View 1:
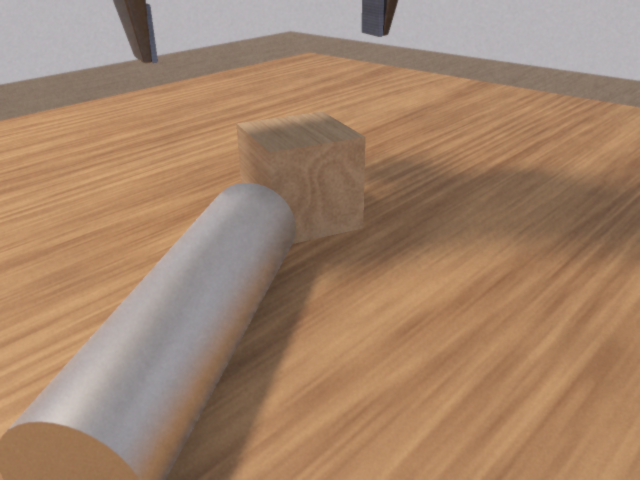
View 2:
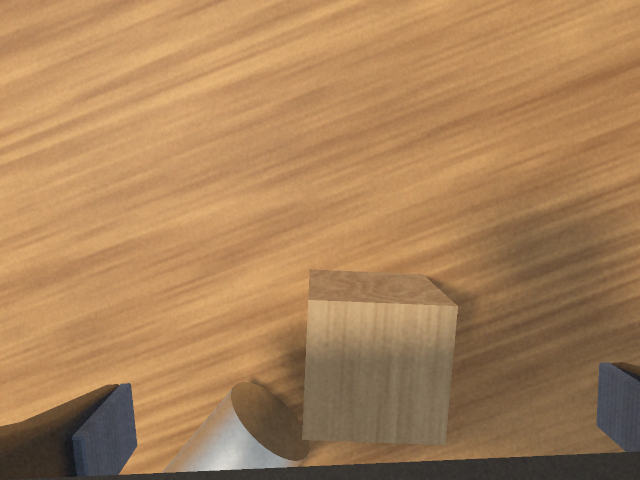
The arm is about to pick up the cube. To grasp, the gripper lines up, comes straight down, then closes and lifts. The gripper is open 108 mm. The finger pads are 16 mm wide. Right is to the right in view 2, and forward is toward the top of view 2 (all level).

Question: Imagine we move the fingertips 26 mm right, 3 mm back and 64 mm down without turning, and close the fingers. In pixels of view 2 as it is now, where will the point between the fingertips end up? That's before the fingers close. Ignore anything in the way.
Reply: (414, 326)

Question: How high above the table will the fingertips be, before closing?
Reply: 20 mm

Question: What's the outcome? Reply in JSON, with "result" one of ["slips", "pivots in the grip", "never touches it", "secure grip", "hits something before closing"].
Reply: {"result": "secure grip"}
